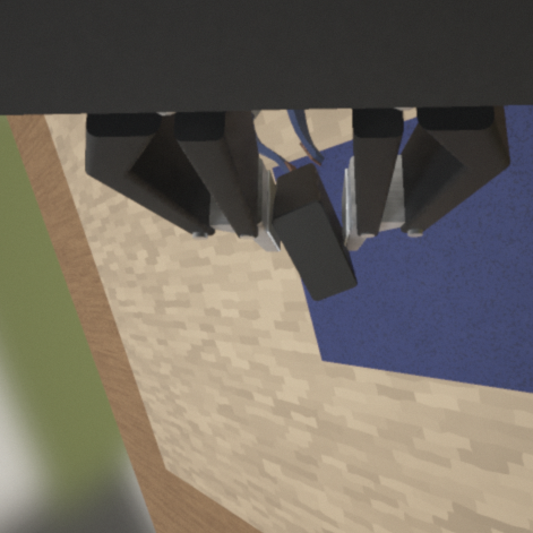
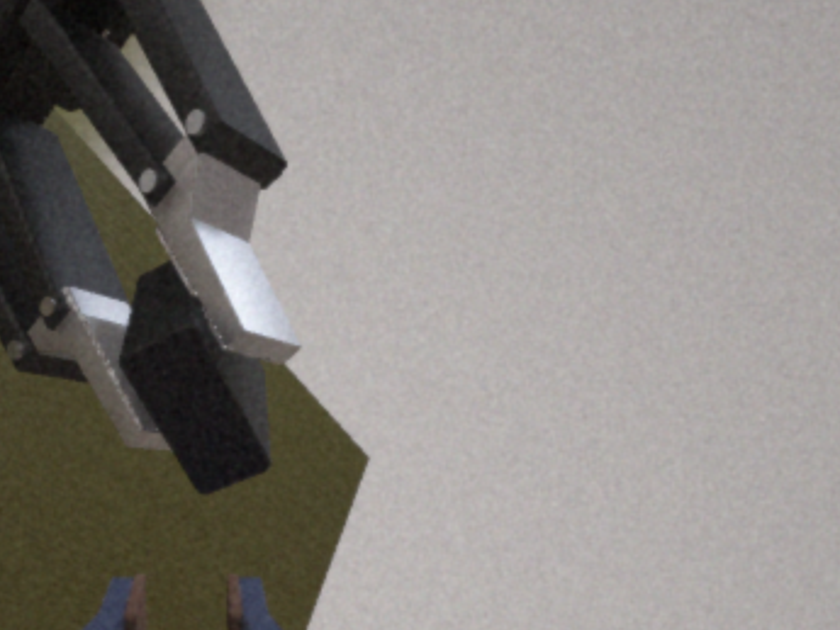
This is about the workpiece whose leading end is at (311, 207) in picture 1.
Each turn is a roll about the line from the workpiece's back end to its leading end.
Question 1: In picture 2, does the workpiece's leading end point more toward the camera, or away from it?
toward
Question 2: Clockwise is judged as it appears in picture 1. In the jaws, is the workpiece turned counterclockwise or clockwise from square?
counterclockwise
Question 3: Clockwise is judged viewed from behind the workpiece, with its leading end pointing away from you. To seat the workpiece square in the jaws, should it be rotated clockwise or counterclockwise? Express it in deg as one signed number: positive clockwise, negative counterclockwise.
22
